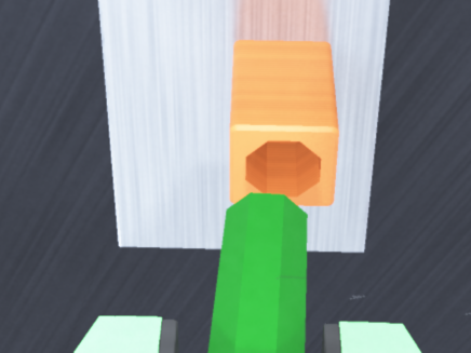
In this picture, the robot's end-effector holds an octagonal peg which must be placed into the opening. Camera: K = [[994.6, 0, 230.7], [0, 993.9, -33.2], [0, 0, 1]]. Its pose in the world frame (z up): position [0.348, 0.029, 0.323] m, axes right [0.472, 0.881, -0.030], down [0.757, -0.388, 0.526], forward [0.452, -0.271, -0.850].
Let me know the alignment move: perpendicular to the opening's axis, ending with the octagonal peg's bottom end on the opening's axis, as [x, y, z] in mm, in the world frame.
[7.2, -1.8, 0.0]
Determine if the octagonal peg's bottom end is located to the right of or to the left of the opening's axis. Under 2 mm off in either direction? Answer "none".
none
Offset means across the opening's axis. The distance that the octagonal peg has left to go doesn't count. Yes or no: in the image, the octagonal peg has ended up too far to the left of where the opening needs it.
Yes
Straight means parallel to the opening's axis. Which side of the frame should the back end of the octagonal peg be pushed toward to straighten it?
Right
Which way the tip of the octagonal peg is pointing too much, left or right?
It points too much to the right.
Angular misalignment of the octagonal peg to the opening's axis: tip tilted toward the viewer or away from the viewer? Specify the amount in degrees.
Away, 4 deg
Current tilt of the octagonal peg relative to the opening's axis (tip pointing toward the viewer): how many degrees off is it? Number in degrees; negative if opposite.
-4
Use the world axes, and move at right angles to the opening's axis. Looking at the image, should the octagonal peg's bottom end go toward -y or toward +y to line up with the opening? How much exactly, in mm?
-y, 2 mm
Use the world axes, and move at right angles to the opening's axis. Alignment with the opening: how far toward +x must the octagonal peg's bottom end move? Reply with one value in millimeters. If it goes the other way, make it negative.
7
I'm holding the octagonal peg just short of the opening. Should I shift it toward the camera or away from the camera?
I should shift it away from the camera.
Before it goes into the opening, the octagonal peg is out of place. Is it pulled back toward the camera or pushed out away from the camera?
Pulled back
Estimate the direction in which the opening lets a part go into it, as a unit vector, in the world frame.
[0.00, 0.00, -1.00]
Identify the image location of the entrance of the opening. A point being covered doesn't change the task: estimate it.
[283, 169]
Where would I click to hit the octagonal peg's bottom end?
[266, 224]
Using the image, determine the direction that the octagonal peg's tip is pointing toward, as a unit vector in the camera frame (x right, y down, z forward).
[0.08, -0.47, 0.88]
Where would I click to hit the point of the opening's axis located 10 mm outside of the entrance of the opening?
[284, 243]
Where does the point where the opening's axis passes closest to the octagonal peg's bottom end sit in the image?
[285, 282]
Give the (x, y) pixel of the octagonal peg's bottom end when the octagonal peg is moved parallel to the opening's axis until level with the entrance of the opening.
[266, 114]
